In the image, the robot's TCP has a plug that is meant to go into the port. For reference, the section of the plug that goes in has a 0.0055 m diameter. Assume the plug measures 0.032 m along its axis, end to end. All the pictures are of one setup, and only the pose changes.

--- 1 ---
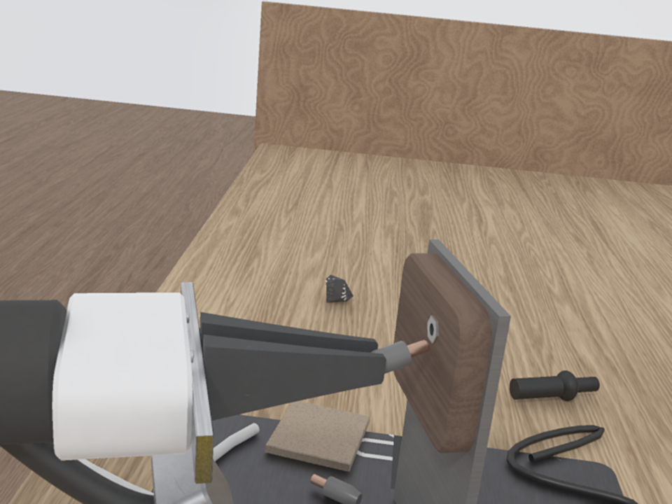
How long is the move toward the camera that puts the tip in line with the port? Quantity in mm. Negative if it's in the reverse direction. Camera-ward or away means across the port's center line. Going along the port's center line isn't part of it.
-2.3
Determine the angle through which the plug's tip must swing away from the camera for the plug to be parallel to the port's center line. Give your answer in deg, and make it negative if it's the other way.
-3.5
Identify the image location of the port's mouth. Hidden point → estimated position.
(431, 329)

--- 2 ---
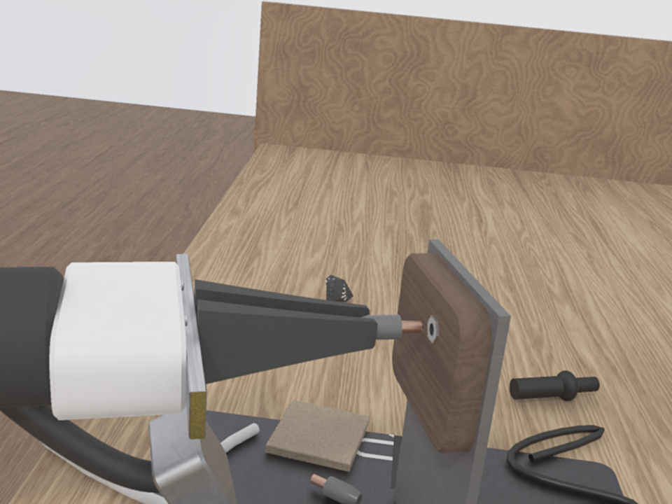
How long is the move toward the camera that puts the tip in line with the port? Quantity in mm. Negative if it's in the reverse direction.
2.0
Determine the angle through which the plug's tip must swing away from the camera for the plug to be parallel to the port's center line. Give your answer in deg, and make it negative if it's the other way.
0.1
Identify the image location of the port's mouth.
(431, 329)

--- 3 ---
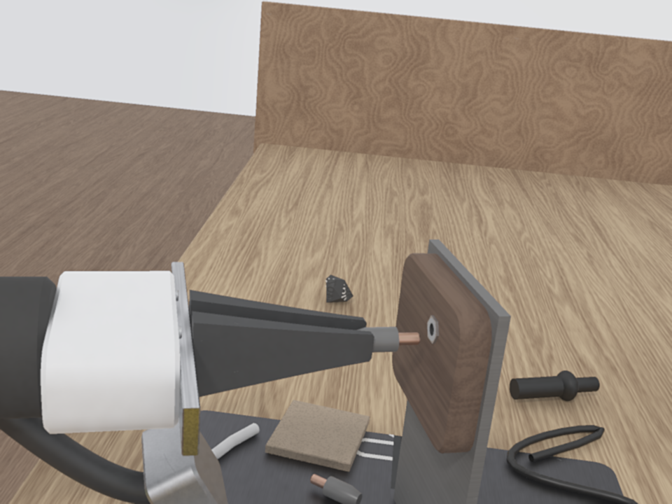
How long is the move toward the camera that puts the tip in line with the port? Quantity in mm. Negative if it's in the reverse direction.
-1.2
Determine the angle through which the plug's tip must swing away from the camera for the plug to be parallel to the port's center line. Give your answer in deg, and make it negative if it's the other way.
0.2
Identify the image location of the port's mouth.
(431, 329)

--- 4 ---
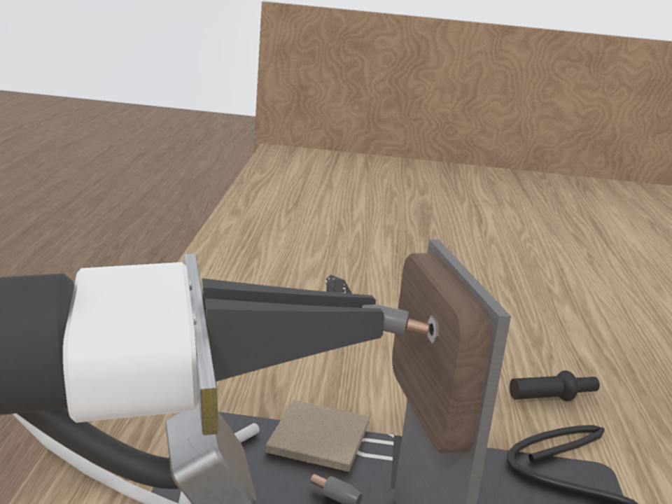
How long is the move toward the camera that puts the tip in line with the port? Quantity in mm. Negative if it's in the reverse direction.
-0.1
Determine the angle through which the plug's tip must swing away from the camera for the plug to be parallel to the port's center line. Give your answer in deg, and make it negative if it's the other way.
14.4
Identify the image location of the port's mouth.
(431, 329)

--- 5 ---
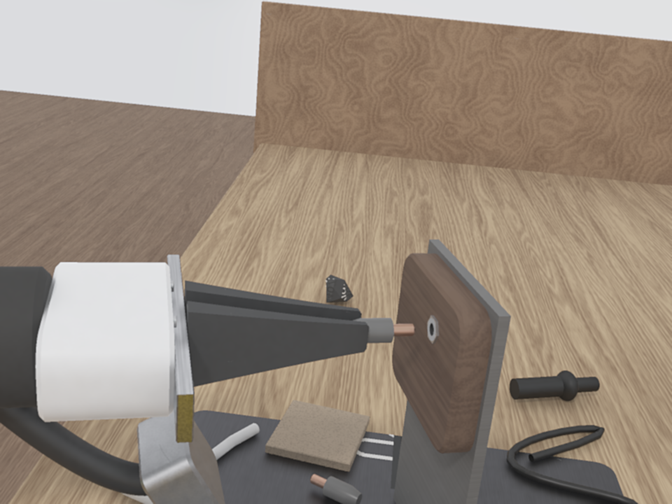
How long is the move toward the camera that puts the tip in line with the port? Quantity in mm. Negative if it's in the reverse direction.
0.0
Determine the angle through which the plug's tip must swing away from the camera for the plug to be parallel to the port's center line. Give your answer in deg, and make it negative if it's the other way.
0.0
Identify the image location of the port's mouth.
(431, 329)

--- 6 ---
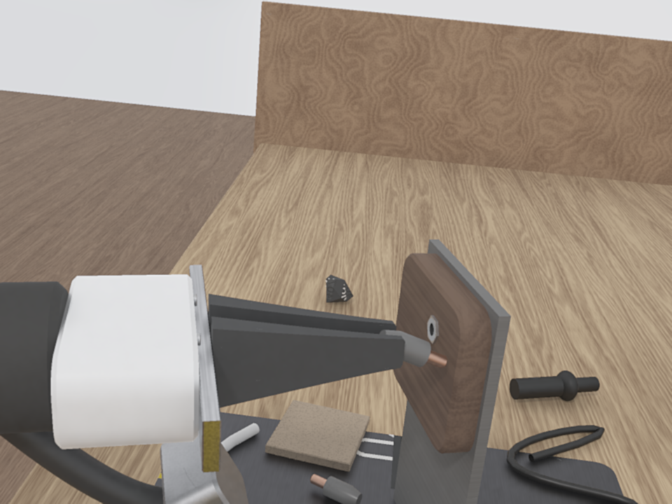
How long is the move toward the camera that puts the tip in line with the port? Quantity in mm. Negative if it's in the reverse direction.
-20.1
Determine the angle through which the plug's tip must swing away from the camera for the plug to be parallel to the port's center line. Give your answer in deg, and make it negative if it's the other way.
-10.8
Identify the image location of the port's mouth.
(431, 329)

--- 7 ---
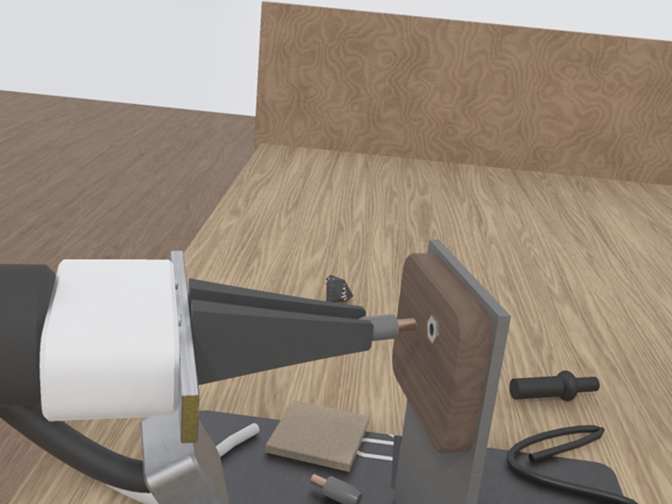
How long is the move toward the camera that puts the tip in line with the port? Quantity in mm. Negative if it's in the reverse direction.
1.6
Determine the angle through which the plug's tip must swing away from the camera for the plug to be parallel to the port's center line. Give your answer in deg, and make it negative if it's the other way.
-8.3
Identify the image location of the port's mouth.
(431, 329)

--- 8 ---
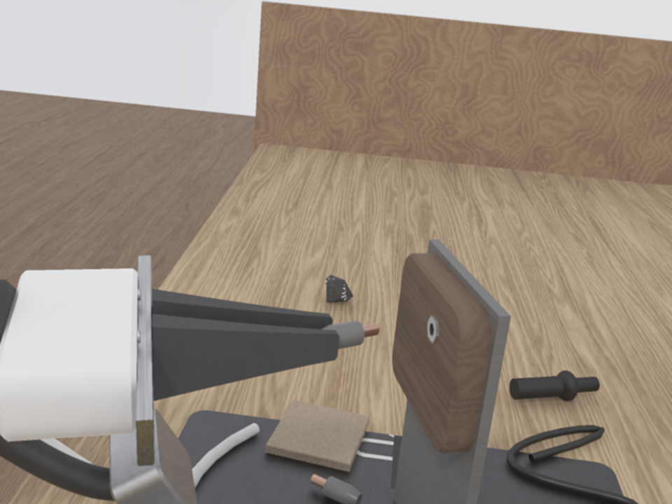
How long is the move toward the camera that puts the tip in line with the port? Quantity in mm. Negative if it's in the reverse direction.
7.1
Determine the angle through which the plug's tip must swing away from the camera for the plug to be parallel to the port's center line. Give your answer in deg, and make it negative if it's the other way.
-20.1
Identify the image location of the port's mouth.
(431, 329)
